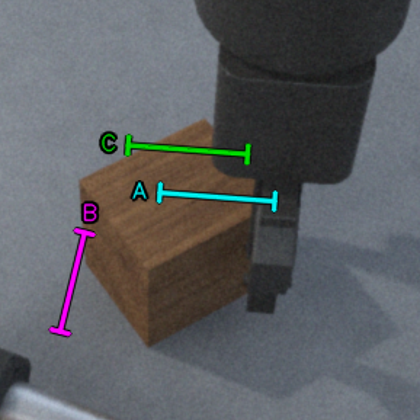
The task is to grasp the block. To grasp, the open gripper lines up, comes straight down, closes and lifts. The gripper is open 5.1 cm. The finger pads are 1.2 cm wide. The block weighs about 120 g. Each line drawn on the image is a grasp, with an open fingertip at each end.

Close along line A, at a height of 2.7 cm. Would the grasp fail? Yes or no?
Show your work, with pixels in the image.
Open fingertips: [159, 192] and [274, 201]
Way in: a finger hits the block at [157, 154].
Answer: Yes
